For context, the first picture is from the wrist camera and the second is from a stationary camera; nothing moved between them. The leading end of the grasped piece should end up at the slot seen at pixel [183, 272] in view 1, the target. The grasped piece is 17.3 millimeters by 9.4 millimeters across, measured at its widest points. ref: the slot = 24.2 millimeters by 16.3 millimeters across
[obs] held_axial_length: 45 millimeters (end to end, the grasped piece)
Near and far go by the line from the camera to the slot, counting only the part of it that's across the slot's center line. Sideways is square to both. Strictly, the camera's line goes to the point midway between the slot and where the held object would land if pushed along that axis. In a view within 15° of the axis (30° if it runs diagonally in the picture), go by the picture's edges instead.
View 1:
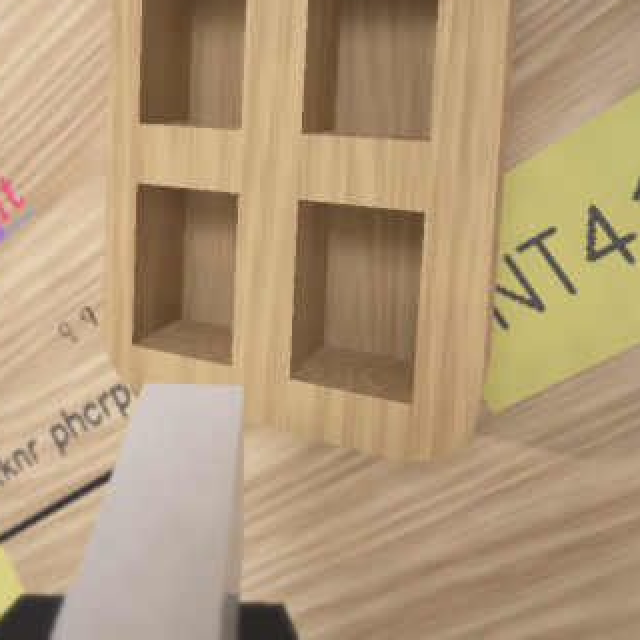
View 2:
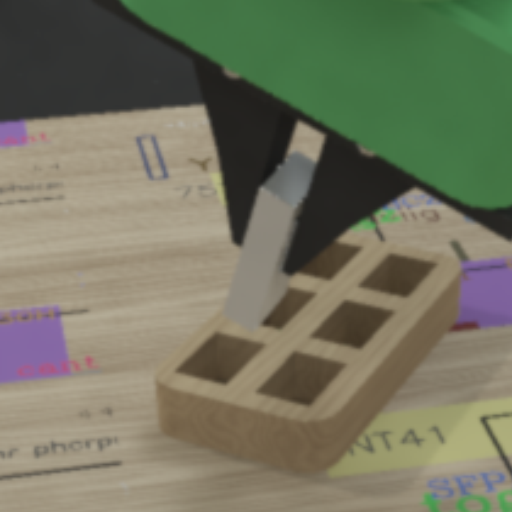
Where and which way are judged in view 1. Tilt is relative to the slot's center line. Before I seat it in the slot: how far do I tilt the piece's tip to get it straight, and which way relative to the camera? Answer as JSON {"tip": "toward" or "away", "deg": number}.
{"tip": "toward", "deg": 11}
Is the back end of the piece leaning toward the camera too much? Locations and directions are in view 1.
Yes
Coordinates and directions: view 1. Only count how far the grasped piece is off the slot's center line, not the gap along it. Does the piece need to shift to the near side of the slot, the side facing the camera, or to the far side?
far
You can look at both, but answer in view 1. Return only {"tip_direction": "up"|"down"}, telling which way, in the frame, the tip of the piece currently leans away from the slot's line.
{"tip_direction": "up"}
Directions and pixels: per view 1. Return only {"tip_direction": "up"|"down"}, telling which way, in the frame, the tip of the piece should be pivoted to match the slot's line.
{"tip_direction": "down"}
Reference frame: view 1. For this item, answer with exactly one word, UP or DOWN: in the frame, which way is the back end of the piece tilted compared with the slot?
DOWN
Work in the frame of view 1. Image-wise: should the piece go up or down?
Up
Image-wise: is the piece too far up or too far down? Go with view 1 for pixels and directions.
Too far down
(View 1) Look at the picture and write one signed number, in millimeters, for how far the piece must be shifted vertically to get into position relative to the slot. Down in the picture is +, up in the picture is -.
-19 mm
